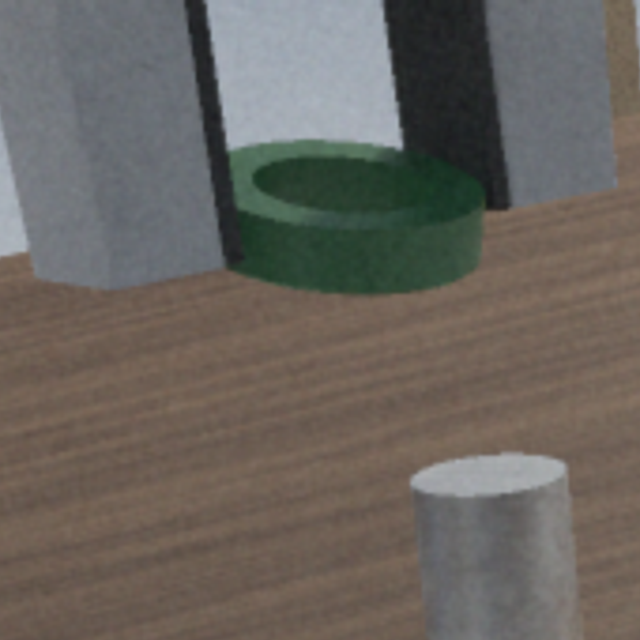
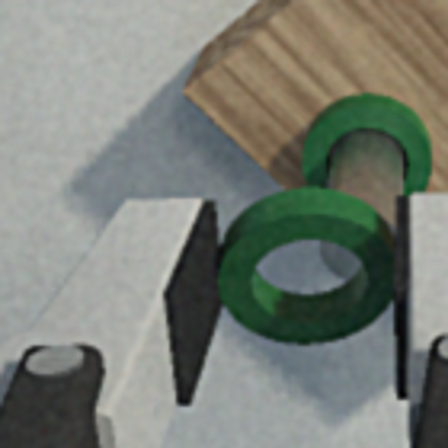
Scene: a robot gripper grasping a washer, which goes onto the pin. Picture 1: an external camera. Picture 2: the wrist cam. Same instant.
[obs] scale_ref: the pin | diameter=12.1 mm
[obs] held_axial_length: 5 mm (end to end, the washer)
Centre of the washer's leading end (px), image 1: (338,249)
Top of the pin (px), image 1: (488,475)
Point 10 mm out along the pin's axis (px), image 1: (476,348)
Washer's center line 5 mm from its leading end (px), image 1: (342,187)
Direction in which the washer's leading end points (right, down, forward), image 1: [-0.10, 0.90, 0.42]
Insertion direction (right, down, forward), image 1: [0.07, 0.93, 0.35]
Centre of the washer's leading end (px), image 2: (309,254)
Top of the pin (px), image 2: (361,248)
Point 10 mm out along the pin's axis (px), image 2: (358,288)
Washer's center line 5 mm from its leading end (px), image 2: (309,281)
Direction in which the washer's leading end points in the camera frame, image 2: [-0.15, -0.60, 0.79]
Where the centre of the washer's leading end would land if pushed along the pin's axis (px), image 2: (319,187)
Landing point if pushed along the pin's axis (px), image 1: (361,465)

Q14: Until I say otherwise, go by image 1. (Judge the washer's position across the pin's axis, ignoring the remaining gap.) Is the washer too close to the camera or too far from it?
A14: Too far

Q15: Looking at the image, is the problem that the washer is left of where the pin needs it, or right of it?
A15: It's left of it.

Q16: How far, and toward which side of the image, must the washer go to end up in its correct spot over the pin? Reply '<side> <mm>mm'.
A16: right 9.7mm

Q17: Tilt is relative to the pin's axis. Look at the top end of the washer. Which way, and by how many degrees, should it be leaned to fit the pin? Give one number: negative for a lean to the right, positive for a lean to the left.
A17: +9°

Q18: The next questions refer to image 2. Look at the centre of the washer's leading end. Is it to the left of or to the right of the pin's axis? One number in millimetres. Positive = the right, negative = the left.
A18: -6.9

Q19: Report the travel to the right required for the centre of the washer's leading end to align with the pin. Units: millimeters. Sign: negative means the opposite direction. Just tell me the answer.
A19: 6.9
